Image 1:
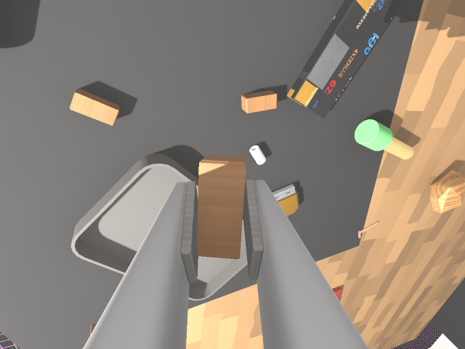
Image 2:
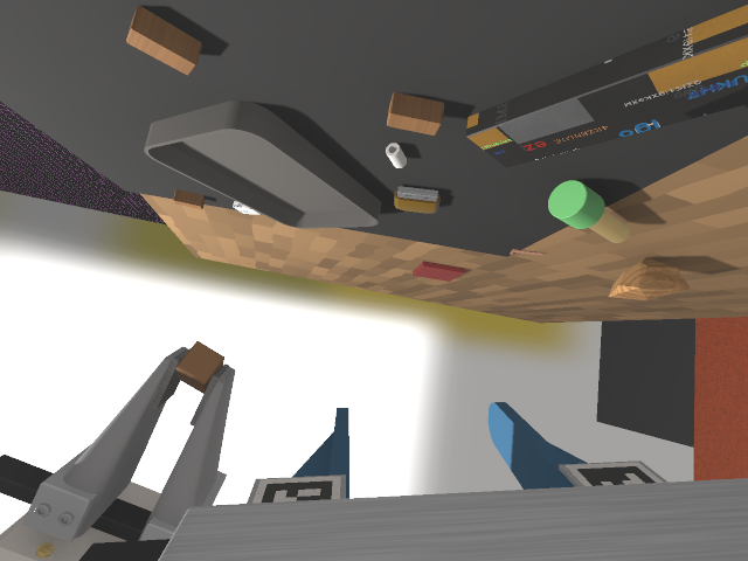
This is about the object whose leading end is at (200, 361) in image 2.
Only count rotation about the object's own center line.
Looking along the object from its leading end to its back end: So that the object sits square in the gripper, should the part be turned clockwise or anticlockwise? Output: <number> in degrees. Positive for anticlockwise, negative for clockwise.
6

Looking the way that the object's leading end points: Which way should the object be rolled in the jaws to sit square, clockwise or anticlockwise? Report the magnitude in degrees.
clockwise, 6°

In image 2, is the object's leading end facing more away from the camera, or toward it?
toward

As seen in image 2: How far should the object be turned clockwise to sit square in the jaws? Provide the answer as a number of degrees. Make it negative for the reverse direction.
-6
